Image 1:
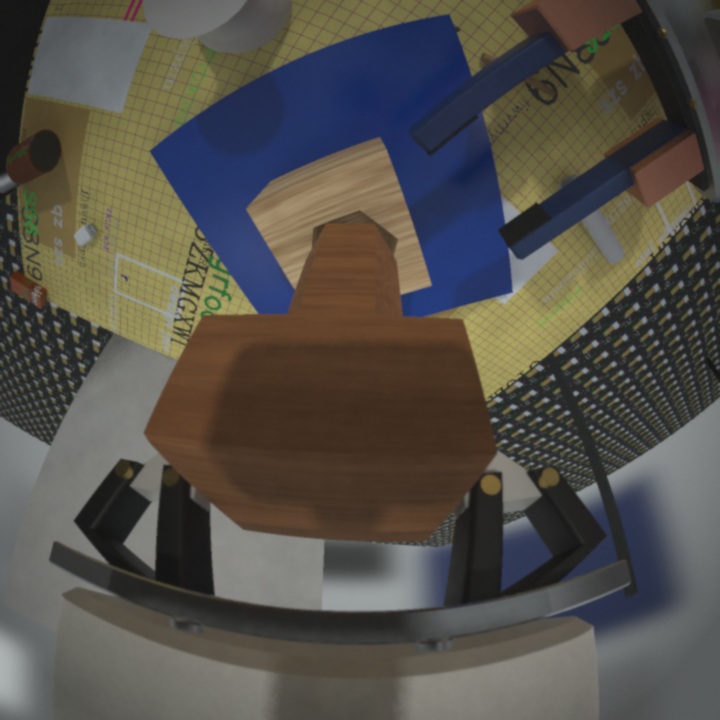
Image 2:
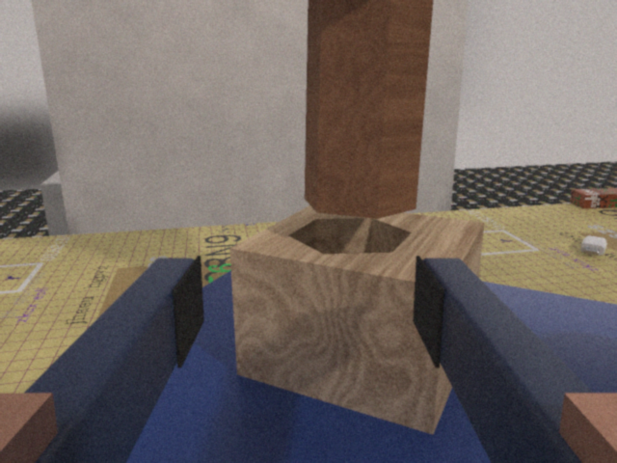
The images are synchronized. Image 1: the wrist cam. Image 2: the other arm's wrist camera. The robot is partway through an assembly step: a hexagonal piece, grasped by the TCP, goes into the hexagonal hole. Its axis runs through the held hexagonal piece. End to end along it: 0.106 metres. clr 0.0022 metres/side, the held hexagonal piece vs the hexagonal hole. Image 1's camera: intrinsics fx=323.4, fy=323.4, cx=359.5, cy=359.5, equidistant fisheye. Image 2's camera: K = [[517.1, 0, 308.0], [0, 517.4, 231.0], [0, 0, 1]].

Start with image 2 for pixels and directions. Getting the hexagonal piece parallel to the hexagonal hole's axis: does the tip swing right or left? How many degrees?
right, 1°
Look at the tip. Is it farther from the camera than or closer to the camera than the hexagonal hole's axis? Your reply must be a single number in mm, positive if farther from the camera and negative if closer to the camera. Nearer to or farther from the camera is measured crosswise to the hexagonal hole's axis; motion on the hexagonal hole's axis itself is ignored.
-1.9
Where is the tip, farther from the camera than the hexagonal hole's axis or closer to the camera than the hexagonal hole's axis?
closer
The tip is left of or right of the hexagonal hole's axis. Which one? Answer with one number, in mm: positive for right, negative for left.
2.7
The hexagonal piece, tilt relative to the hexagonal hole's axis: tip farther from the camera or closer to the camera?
closer
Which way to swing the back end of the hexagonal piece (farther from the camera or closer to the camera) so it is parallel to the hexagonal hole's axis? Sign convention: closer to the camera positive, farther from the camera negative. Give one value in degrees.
2
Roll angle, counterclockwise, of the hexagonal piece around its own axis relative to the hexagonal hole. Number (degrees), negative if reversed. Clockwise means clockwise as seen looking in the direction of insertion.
-21
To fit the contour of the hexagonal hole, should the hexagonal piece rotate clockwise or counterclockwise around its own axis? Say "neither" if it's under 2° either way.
counterclockwise
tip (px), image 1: (350, 259)
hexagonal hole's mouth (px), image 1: (352, 253)
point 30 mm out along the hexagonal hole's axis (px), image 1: (351, 288)
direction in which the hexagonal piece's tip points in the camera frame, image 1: [0.04, -0.72, 0.69]
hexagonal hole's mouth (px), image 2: (350, 234)
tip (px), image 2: (358, 203)
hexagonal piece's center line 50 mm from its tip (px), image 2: (365, 53)
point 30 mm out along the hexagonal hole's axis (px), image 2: (351, 151)
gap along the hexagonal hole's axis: 11.9 mm
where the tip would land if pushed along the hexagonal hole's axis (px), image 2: (357, 236)
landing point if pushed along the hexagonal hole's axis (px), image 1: (351, 247)
